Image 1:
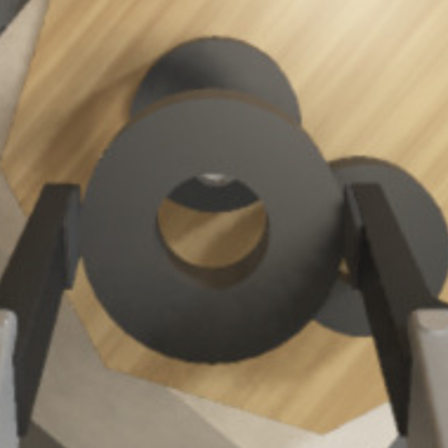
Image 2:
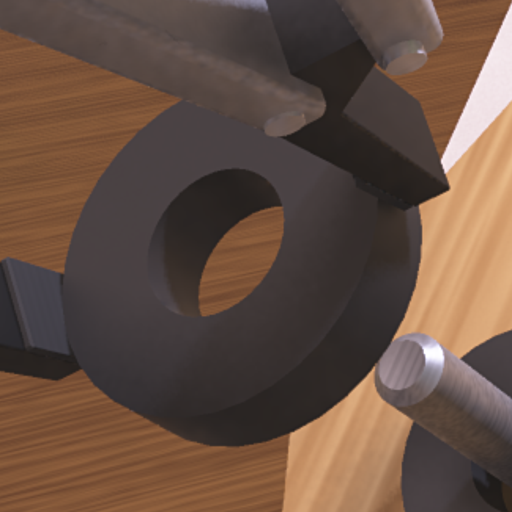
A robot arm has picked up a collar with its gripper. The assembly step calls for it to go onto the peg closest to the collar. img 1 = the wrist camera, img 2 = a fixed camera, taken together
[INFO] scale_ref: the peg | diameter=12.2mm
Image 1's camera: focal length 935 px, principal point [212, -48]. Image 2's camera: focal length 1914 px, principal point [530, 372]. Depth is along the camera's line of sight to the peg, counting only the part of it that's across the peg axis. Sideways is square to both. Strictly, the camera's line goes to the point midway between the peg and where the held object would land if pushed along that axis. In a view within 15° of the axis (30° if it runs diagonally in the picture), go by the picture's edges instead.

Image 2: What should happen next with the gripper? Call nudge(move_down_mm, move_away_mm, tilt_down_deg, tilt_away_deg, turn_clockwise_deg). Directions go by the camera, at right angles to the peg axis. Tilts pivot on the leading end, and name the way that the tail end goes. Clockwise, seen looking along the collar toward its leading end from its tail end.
nudge(-1.4, 0.5, 0, 0, 0)
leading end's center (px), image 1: [212, 213]
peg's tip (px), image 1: [216, 162]
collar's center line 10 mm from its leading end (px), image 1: [212, 228]
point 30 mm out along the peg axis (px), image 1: [216, 196]
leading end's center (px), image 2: [264, 277]
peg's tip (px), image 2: [402, 364]
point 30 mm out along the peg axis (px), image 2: [297, 288]
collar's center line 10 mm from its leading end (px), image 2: [222, 247]
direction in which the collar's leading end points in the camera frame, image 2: [0.43, 0.35, 0.83]
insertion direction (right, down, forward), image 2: [0.43, 0.35, 0.83]
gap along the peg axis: 37.4 mm
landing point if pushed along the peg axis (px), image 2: [398, 373]
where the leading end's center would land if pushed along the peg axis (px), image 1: [212, 167]
